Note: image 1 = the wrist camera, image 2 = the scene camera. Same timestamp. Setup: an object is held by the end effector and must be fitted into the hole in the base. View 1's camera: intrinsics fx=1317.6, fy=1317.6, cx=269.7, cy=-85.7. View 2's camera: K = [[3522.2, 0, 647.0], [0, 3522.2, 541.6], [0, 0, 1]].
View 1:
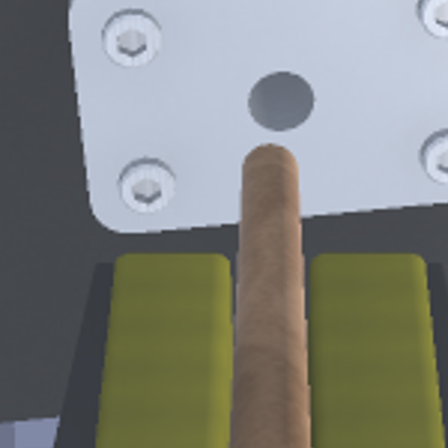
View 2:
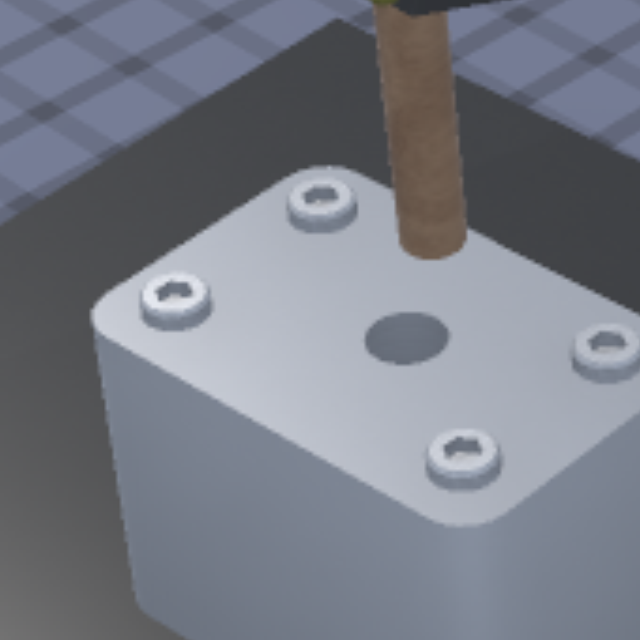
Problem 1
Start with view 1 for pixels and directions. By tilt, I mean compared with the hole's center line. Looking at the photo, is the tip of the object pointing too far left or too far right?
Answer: It's pointing too far right.
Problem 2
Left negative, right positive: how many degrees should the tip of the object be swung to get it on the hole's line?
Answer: -4°
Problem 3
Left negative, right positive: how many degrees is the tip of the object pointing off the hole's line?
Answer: 4°
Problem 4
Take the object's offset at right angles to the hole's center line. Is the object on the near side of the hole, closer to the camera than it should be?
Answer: No
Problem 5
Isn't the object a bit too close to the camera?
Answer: No
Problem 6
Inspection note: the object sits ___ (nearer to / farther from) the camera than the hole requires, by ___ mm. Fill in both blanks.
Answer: Farther from, 1 mm
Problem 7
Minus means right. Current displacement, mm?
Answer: 2 mm
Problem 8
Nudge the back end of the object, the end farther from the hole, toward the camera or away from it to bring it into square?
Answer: Away from it
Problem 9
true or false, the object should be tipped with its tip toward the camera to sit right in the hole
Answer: true
